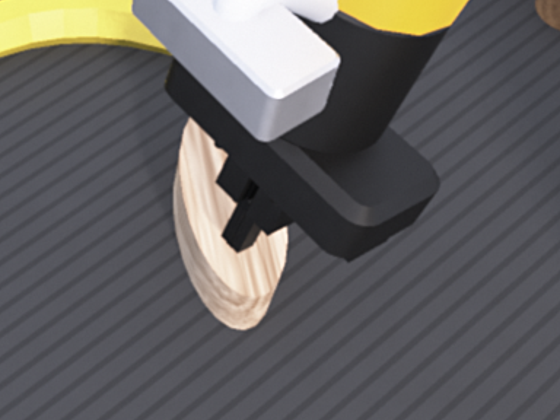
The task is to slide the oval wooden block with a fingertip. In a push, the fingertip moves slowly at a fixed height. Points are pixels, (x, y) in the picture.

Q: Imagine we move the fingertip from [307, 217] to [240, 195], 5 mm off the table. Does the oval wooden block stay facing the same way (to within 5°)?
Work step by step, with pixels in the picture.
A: In the picture, it goes mostly left.
The center of mass is at [227, 212]. Projected to the push's height, it's at [223, 224].
The push's line passes above the center of mass.
Pushing left, above the center of mass, turns it counterclockwise.
Answer: No
